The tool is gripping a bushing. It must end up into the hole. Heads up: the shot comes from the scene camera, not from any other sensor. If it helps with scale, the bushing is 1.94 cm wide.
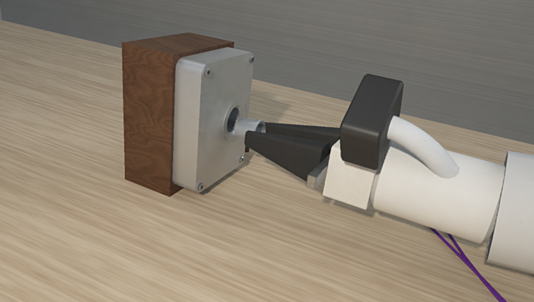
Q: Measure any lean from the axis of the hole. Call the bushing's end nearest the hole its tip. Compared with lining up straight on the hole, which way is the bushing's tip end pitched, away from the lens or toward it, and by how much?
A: Away from the lens, 4°

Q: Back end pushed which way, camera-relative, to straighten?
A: Away from the camera.

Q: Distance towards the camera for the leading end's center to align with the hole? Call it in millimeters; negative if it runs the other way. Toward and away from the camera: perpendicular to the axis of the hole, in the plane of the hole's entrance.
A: -1

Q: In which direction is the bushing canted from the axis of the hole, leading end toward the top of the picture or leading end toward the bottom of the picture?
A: down

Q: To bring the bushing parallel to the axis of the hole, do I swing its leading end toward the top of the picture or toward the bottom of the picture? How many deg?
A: up, 8 degrees
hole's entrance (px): (235, 120)
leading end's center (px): (240, 129)
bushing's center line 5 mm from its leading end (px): (246, 130)
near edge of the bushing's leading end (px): (234, 128)
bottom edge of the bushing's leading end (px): (238, 142)
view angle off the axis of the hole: 63 degrees
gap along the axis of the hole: 7 mm
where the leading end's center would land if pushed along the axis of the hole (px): (232, 127)
